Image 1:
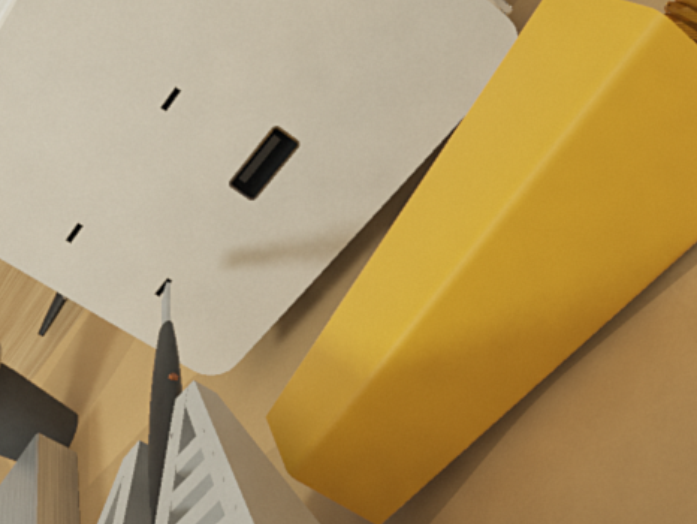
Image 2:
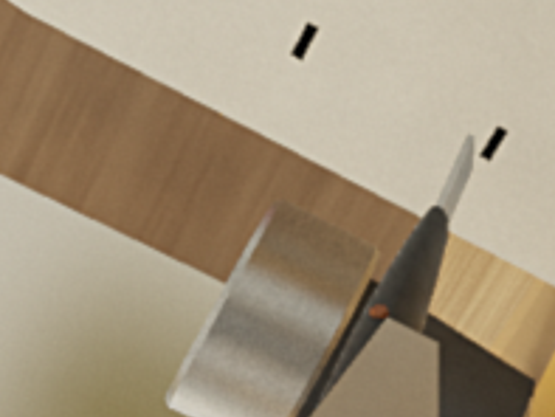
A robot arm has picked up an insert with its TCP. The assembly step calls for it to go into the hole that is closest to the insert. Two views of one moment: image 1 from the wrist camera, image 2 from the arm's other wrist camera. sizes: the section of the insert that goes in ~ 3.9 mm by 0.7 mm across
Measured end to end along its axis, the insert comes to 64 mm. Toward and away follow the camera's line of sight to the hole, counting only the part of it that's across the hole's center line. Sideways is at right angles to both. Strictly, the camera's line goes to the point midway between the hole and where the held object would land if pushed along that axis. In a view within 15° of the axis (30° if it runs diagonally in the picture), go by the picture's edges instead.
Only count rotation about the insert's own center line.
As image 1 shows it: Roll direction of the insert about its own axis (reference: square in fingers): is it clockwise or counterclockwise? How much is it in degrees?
22° counterclockwise

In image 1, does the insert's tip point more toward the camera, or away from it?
Away

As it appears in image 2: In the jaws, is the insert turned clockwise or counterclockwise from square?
Counterclockwise
